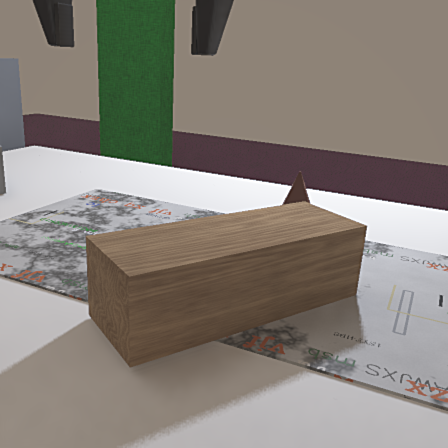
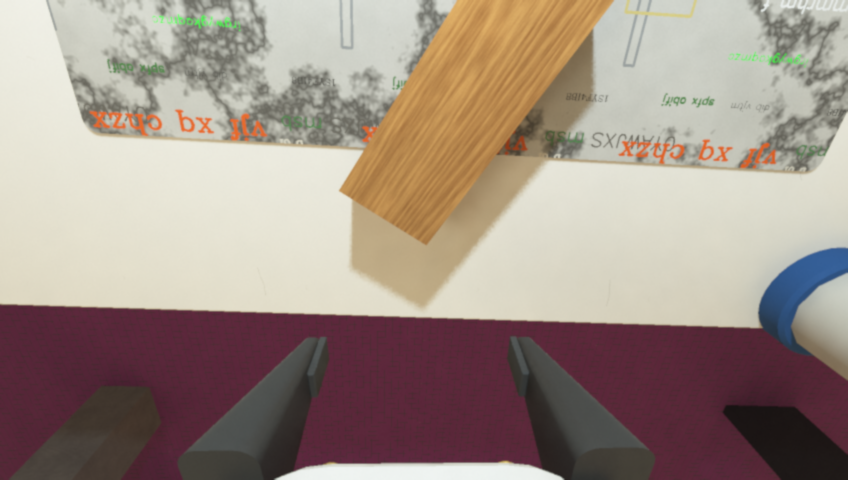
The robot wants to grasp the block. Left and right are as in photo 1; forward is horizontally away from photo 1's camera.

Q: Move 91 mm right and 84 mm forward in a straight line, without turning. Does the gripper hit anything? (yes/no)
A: no
